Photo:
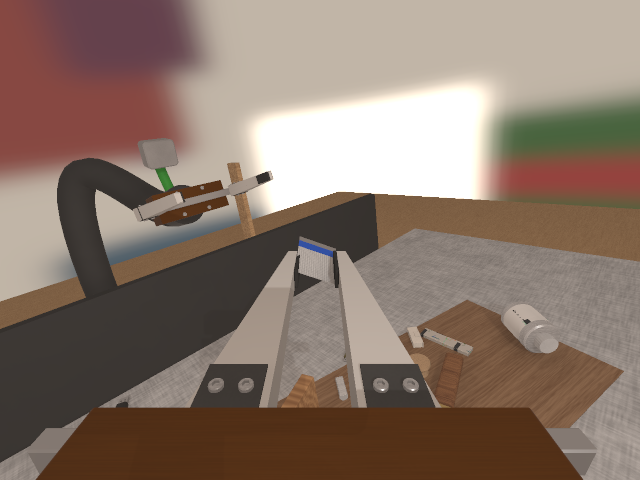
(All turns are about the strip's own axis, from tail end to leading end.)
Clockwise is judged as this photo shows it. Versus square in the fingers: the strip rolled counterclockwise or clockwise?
Clockwise
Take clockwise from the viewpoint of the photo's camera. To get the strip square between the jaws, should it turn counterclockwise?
Yes
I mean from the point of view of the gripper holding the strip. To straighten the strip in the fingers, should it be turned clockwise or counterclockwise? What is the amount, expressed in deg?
23° counterclockwise
